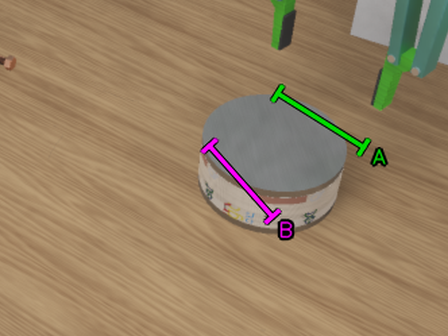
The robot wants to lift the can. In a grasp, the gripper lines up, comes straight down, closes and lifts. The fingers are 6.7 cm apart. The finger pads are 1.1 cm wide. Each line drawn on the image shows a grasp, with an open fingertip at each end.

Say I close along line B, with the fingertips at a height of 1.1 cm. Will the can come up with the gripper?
No
